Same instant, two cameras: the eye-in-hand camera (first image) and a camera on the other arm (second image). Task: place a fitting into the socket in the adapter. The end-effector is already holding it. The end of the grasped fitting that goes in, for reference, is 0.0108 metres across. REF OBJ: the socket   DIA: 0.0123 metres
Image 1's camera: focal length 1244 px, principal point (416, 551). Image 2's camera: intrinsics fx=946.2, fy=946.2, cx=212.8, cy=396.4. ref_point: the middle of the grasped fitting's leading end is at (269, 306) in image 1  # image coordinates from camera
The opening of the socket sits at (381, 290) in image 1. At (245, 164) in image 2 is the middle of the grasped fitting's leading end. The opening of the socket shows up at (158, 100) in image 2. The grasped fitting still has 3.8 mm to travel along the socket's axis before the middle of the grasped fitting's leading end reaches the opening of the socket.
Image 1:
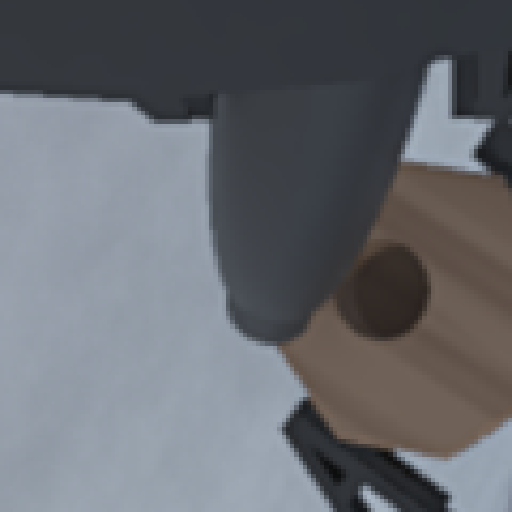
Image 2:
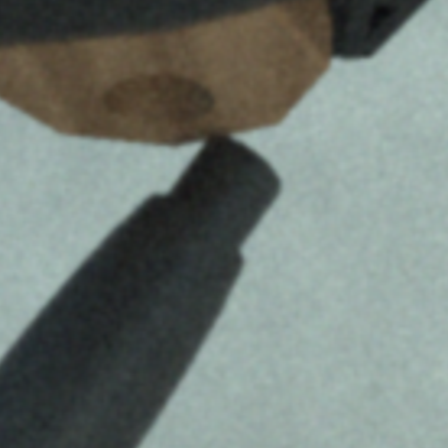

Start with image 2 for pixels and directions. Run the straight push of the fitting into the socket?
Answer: No. Swing the fitting's rear end 34.8° right and 3.2° farther from the camera, pivoting on its tip. Shift the fitting 9.8 mm left and 9.1 mm closer to the camera. Then guide it straight in.
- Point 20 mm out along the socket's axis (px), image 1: (336, 284)
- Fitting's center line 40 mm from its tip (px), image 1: (311, 114)
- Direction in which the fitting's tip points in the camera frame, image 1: [-0.21, 0.26, 0.94]
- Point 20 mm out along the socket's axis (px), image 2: (158, 279)
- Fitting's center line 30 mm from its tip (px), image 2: (96, 368)
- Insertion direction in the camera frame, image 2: [0.00, -0.99, 0.13]
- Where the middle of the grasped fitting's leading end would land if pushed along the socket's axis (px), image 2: (245, 133)
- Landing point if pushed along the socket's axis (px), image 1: (278, 307)
